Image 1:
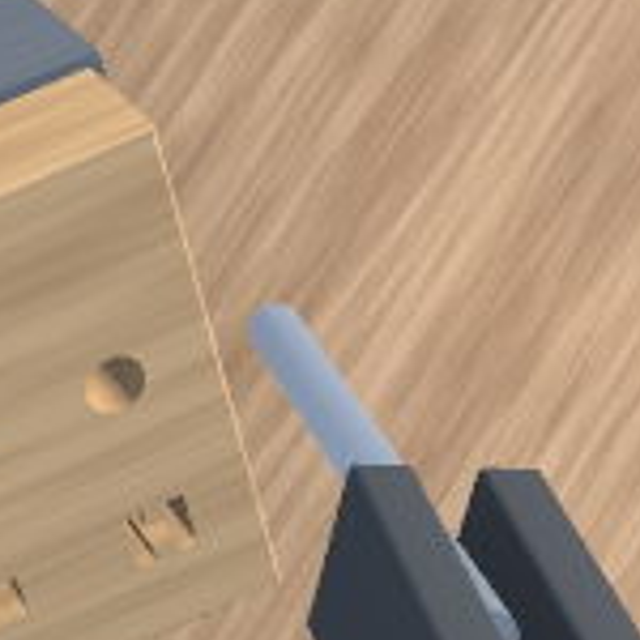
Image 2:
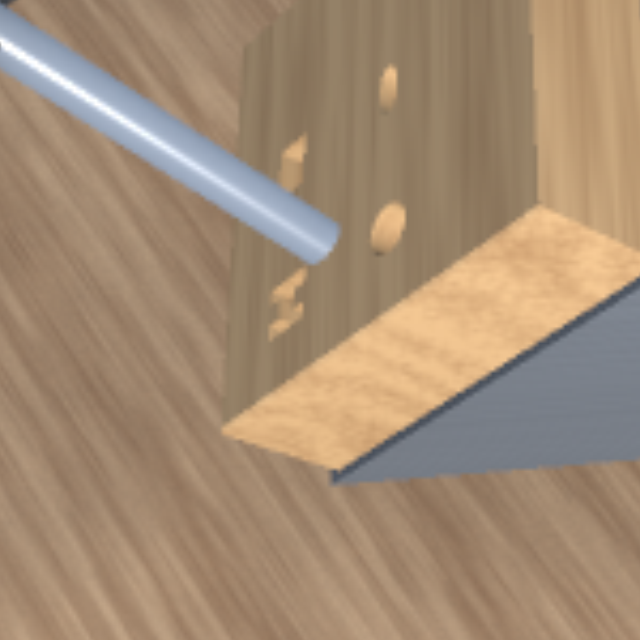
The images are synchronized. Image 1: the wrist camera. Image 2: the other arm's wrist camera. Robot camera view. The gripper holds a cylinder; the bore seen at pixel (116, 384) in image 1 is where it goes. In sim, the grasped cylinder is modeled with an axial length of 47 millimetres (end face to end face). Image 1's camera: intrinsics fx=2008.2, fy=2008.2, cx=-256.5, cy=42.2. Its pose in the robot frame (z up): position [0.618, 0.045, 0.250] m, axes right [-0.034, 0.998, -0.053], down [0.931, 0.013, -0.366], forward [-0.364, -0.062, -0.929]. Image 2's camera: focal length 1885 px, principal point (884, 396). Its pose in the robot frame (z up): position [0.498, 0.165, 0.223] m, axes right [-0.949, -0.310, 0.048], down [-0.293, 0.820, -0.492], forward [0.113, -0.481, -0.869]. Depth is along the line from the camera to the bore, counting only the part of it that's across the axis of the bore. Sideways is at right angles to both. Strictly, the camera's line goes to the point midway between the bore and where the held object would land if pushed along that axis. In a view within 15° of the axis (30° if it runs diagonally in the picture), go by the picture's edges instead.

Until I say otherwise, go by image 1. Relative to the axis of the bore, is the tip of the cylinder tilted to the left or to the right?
Right

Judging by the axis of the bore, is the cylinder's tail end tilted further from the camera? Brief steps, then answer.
Tip at (274, 327)
20 mm back along its center line: (350, 440)
If it were straight, that would be at (391, 440)
The difference has a component of 24.9 px nearer to the camera
At about 9.56 px/mm, that's 24.9 / 9.56 = 2.6 mm
Its tail end leans asin(2.6 / 20) = 7° that way, so its tip points further from the camera
So: No

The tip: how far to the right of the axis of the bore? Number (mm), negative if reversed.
+14.5

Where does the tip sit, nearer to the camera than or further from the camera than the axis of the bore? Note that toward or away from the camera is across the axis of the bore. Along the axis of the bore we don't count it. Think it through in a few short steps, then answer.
Image 1: tip at (274, 327), bore at (116, 384)
Image 2: tip at (323, 243), bore at (387, 229)
Let g be the gap along the axis, d the offset away from image 1's camera, and s the offset to the right in image 1
s ≈ 14.5 mm
In image 1 it looks 4.9 mm out along the axis: 0.61 g + 0.79 d - 0.05 s = 4.9
In image 2 it looks 4.9 mm out along the axis: 0.88 g + 0.22 d - 0.42 s = 4.9
Solving: g = 13.3 mm, d = -3.1 mm
So: Nearer
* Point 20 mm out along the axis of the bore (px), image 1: (207, 494)
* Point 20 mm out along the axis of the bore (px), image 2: (218, 157)
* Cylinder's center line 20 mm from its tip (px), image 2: (143, 128)
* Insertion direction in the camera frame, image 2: [0.66, 0.30, 0.69]
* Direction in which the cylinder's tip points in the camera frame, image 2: [0.61, 0.46, 0.64]
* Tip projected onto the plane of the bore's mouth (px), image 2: (437, 290)
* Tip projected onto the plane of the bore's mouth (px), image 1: (207, 263)

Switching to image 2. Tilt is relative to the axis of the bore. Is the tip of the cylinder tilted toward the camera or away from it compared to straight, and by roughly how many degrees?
Toward the camera, 3°

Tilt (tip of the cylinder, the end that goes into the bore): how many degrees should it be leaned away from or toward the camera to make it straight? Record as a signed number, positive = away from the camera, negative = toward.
3°
